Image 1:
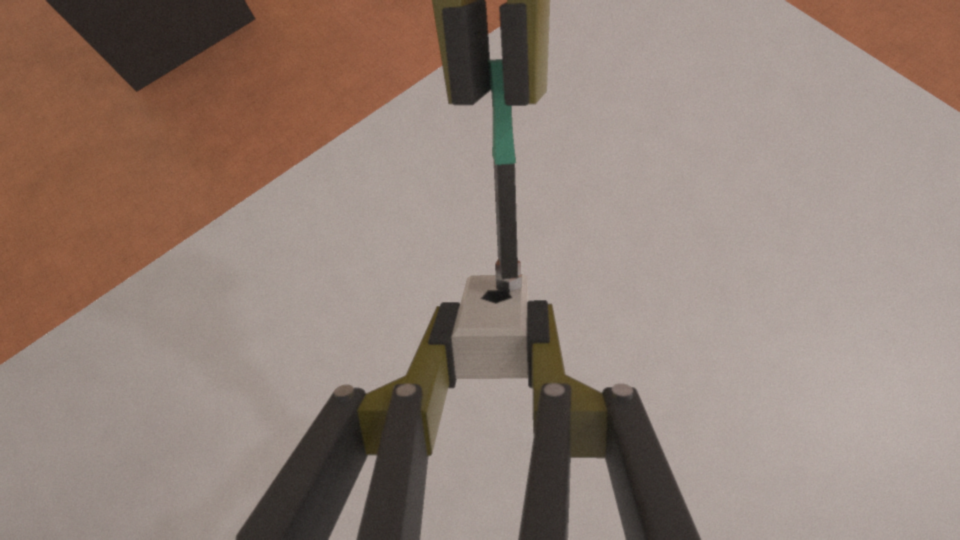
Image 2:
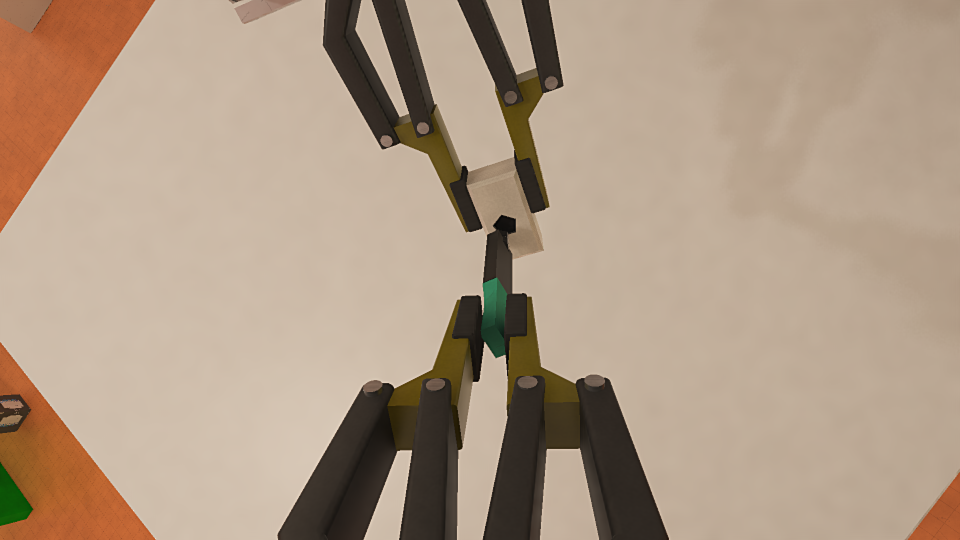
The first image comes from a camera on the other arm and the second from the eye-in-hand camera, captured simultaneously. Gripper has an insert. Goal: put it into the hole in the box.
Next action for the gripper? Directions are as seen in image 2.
Roll the insert 9° clockwise, as seen from its back end. Move the insert 2.1 mm right and 4.9 mm closer to the camera. Then slide it straight in.

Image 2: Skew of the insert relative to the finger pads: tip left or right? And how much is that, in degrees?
1° left
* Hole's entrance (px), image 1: (496, 295)
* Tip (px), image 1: (508, 286)
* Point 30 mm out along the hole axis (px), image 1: (490, 203)
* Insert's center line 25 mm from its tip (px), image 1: (505, 212)
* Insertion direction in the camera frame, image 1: [0.07, 0.91, 0.41]
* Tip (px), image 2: (500, 237)
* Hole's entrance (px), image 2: (505, 225)
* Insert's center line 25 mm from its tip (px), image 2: (498, 269)
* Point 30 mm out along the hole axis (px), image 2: (505, 263)
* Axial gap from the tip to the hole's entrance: 1.1 mm
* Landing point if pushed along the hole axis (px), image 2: (500, 236)
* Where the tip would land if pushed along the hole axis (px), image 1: (508, 289)

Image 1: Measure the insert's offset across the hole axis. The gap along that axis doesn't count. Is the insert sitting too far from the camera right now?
Yes

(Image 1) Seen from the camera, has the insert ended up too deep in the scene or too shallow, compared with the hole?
Too deep
